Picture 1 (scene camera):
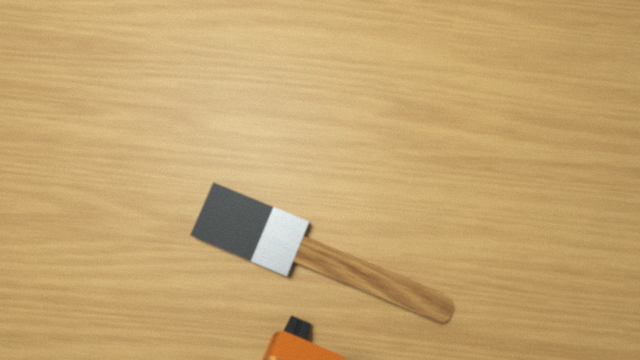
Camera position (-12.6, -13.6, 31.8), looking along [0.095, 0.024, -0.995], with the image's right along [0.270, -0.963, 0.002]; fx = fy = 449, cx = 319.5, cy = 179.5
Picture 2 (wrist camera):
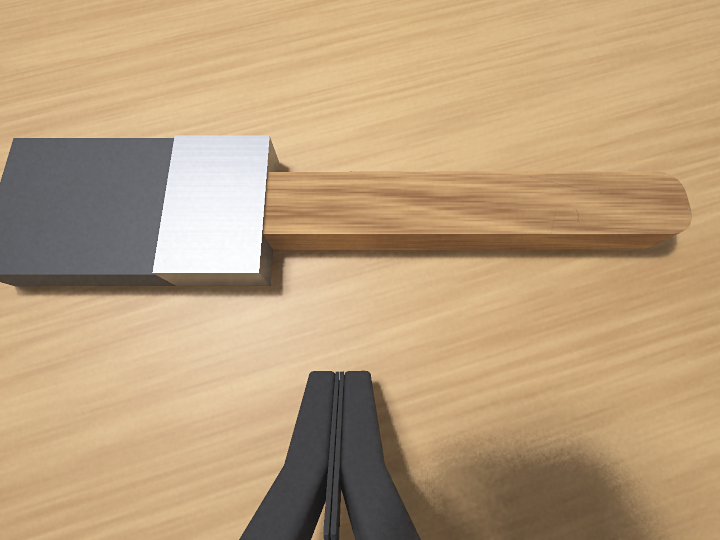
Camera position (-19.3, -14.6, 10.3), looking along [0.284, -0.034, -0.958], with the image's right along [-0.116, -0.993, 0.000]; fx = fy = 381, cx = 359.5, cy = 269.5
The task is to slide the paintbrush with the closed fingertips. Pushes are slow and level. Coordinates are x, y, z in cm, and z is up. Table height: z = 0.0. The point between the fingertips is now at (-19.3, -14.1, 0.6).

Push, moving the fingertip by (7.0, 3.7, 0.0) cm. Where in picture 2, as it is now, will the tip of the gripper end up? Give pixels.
(190, 150)

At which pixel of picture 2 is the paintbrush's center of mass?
(285, 211)

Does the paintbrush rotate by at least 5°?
Yes.
